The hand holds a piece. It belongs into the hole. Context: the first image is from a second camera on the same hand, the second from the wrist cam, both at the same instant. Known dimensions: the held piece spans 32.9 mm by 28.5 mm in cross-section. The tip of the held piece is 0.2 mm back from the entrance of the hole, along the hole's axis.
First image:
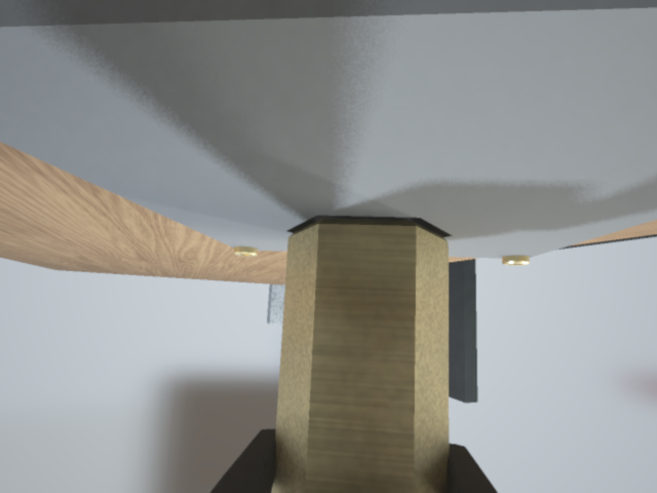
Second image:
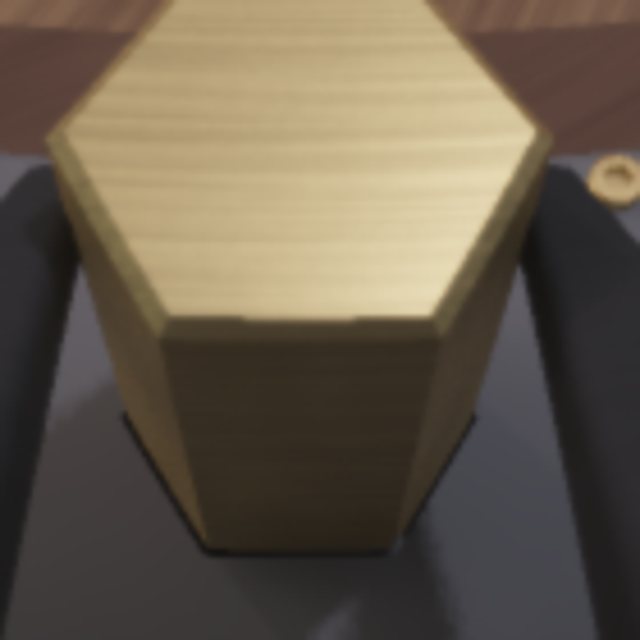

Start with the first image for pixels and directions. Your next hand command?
It's lined up and straight, so push it straight in.
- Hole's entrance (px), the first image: (367, 233)
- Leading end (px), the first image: (366, 233)
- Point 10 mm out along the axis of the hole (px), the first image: (365, 281)
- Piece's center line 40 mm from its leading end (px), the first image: (360, 440)
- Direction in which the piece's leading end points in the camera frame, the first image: [0.05, -0.99, 0.15]
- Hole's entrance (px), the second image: (299, 422)
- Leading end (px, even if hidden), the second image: (300, 424)
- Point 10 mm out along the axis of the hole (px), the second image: (299, 391)
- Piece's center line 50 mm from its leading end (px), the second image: (300, 210)
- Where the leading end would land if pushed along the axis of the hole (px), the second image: (300, 424)
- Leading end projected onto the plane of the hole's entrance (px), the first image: (366, 233)

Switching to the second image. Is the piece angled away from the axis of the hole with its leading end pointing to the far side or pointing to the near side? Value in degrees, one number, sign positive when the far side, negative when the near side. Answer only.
0
